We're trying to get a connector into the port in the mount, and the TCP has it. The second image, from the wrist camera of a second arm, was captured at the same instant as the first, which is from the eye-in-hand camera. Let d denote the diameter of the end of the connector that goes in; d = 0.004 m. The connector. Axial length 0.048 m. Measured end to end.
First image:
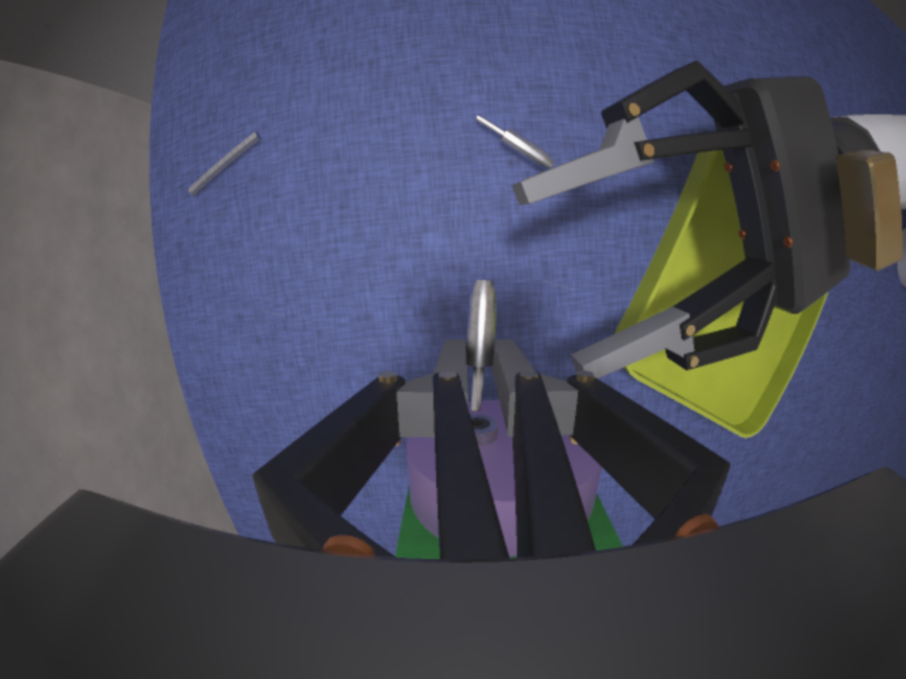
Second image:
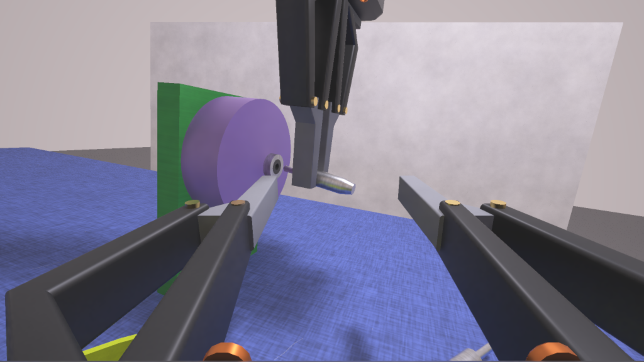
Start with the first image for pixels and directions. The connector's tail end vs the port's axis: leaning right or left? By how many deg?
Right, 3°

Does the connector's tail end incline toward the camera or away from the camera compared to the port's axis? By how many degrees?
Away, 6°

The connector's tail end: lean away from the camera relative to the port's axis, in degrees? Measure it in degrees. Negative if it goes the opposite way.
6
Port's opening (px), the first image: [477, 423]
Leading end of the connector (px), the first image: [475, 410]
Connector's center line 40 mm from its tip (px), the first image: [482, 303]
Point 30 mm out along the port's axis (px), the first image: [478, 347]
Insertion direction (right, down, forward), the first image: [0.00, 0.97, 0.26]
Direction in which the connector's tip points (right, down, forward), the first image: [-0.05, 0.99, 0.16]
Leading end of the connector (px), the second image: [284, 168]
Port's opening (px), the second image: [276, 166]
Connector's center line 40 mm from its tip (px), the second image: [340, 185]
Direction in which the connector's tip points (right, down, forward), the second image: [-0.88, -0.27, 0.39]
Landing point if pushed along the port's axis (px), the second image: [277, 166]
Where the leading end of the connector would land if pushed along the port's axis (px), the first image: [475, 423]

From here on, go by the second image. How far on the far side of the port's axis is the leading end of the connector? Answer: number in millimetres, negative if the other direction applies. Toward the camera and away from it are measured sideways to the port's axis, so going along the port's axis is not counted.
0.5

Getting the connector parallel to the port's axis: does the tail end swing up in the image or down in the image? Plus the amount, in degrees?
Up, 6°
